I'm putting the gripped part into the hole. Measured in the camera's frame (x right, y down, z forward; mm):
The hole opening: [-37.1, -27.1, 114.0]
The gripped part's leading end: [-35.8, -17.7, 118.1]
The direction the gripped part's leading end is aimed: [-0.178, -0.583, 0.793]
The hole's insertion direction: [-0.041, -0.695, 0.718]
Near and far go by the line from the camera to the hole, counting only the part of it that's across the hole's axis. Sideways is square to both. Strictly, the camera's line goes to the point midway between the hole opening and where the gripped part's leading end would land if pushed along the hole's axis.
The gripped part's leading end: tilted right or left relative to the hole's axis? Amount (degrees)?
4 deg left
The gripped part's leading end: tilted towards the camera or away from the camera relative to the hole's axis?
away
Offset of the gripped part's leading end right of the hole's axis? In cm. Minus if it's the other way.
+0.53
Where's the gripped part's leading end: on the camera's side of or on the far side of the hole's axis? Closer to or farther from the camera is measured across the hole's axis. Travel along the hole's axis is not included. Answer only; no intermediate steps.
far side
